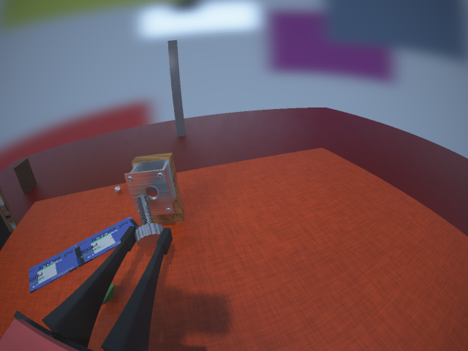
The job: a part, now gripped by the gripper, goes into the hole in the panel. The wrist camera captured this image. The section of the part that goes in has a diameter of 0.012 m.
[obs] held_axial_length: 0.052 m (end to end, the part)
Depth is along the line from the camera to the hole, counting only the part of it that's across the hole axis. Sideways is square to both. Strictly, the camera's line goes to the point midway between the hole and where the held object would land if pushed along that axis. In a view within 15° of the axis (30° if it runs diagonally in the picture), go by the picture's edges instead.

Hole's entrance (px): [151, 192]
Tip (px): [142, 198]
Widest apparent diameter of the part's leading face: 11 px
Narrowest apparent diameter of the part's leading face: 7 px
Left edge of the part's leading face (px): [136, 197]
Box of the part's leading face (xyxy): [136, 194, 147, 201]
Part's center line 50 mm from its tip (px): [151, 240]
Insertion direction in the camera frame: [-0.13, -0.44, 0.89]
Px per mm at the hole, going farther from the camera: 0.8
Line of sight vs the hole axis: 34°
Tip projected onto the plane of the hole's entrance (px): [143, 194]

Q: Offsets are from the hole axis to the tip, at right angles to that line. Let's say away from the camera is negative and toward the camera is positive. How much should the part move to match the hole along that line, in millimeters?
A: +6.5 mm

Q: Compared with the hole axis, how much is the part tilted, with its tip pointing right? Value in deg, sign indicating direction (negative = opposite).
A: -28

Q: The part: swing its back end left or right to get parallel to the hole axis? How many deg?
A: Left, 28°

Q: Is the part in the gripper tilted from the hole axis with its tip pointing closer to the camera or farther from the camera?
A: Closer

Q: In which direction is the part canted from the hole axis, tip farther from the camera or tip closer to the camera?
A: Closer
